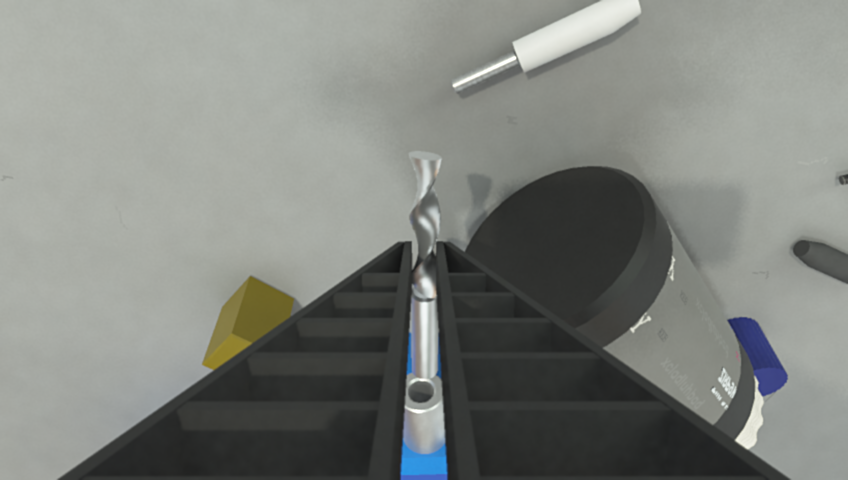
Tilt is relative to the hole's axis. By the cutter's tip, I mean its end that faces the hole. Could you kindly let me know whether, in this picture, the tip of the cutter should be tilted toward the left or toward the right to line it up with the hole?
The tip should be tilted toward the right.

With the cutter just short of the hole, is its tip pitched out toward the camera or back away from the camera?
Out toward the camera

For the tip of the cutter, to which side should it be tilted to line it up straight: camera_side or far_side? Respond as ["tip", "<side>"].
["tip", "far_side"]

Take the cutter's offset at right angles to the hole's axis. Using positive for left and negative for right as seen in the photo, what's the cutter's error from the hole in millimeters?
-1.6 mm

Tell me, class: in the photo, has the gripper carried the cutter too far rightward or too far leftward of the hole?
It has carried it too far rightward.

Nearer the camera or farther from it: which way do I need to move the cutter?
Farther from it.

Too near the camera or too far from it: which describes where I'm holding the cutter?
Too near the camera.

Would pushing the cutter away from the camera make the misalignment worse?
No
